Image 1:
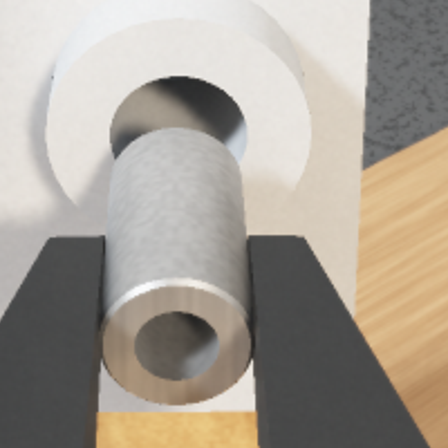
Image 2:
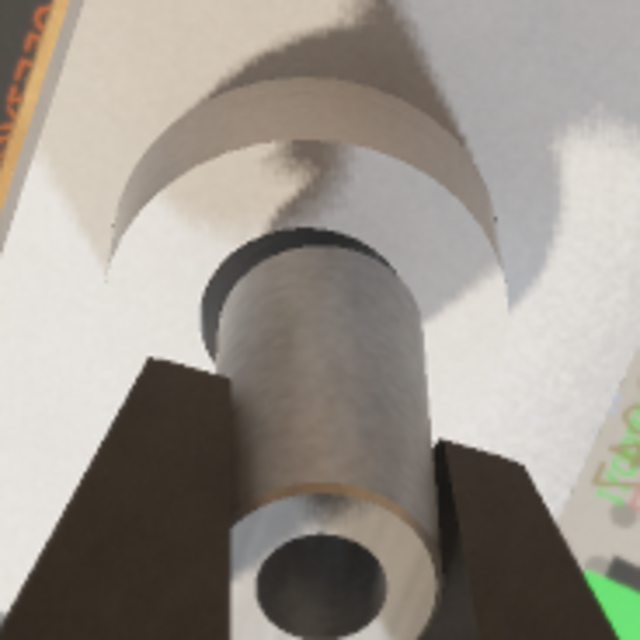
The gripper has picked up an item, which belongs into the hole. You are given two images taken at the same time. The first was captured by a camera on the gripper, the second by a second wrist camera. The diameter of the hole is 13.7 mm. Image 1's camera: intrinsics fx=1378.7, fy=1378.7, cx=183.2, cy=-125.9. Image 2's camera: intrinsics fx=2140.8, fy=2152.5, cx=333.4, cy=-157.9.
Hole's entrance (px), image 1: (178, 136)
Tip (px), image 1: (176, 185)
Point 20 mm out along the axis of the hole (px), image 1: (179, 263)
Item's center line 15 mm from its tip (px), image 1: (176, 285)
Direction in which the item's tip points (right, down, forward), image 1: [-0.01, -0.36, 0.93]
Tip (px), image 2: (320, 335)
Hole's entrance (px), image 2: (305, 319)
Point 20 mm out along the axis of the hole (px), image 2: (303, 525)
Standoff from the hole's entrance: 4.8 mm
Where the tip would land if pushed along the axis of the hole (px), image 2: (320, 291)
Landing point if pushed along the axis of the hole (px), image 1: (176, 157)
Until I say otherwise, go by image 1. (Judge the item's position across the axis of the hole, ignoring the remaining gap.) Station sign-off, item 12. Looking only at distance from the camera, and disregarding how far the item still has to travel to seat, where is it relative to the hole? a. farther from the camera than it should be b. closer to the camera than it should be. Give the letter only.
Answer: a
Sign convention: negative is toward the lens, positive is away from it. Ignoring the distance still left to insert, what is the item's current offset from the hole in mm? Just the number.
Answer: 2.3
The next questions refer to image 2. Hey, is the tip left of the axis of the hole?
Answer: No
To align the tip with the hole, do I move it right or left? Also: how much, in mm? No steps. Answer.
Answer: 1.0 mm left
